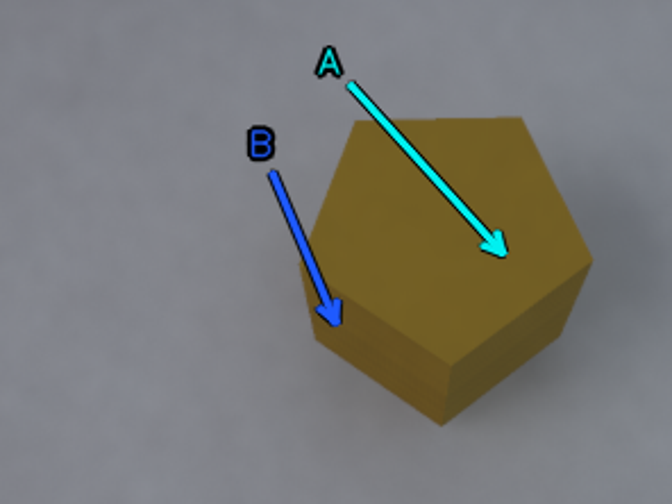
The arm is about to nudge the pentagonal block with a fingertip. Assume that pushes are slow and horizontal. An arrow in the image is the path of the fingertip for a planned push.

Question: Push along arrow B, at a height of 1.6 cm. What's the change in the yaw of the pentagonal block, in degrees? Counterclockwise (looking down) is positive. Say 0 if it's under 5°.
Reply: 19
